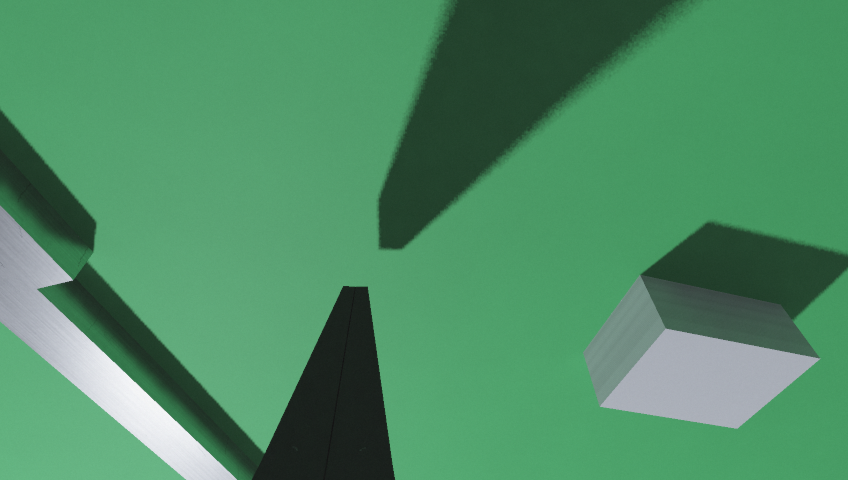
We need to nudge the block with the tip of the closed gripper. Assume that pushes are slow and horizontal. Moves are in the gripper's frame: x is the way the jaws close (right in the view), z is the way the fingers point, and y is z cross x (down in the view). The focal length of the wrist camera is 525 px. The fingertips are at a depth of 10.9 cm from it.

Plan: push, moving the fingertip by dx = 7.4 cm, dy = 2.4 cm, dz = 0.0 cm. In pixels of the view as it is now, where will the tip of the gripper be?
(670, 380)

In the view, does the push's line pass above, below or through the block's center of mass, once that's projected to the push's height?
Below it

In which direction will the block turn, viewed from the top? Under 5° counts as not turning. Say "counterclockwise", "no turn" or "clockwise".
counterclockwise

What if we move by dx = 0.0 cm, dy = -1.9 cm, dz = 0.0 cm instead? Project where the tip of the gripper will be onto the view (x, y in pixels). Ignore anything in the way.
(352, 231)
